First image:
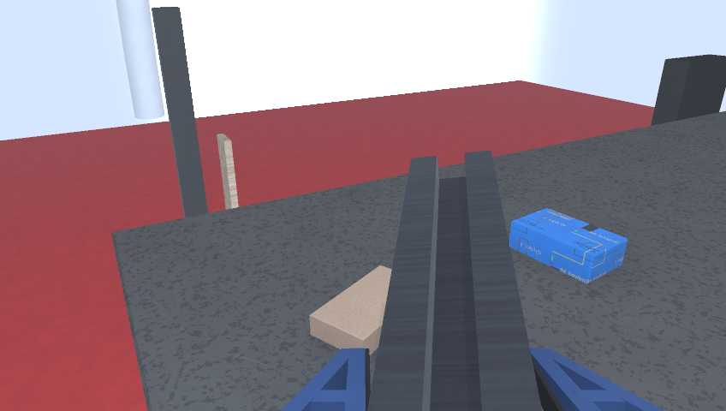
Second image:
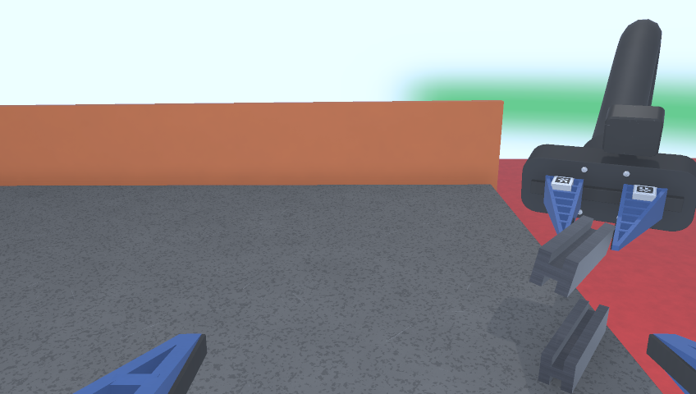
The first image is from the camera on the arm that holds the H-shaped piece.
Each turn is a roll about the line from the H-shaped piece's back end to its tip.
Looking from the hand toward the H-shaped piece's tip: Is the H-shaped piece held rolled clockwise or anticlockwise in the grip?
Anticlockwise
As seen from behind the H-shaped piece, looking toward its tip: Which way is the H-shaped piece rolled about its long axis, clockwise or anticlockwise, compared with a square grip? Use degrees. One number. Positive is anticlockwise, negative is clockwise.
10
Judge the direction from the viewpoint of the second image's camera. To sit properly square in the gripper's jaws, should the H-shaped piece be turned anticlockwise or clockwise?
Anticlockwise
